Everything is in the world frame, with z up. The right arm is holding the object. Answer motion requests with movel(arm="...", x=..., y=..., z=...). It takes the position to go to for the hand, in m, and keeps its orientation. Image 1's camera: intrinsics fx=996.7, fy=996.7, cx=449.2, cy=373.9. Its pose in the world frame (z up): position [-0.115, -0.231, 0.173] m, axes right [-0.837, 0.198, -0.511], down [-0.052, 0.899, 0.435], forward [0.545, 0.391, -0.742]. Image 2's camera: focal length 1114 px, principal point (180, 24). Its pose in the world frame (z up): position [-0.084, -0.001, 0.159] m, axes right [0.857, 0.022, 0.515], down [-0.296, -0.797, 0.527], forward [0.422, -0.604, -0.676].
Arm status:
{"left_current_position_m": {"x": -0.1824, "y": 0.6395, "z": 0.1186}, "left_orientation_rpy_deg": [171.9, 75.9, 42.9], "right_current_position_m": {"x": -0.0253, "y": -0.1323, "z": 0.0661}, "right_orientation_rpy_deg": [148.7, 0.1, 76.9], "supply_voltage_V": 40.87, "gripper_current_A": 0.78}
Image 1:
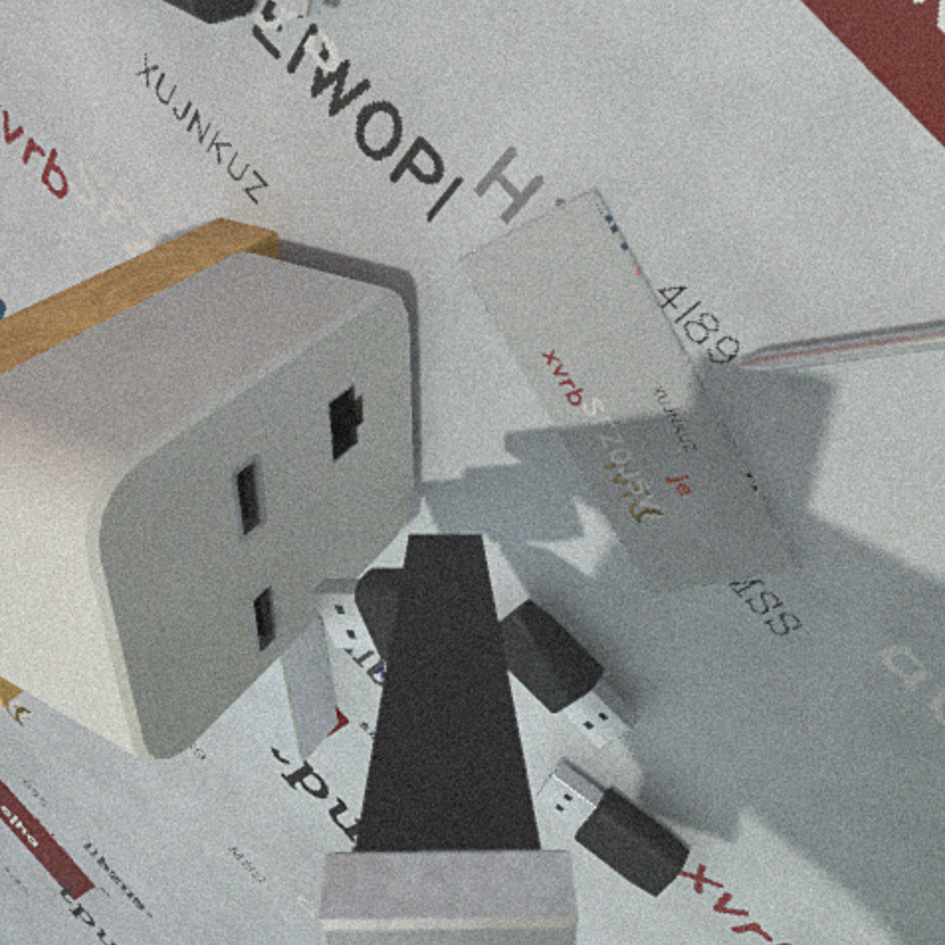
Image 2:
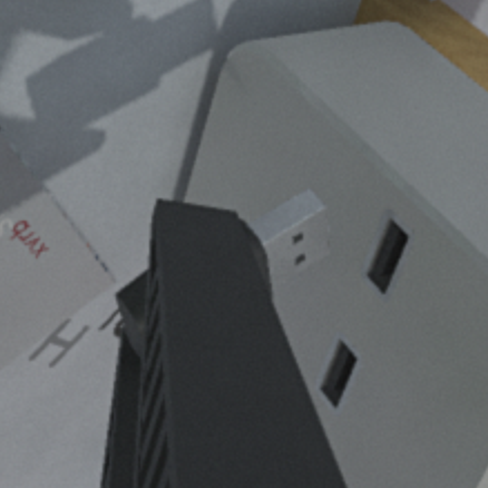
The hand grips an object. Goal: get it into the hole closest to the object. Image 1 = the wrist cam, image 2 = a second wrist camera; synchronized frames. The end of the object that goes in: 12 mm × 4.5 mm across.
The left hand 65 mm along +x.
movel(arm="left", x=-0.1174, y=0.6395, z=0.1186)
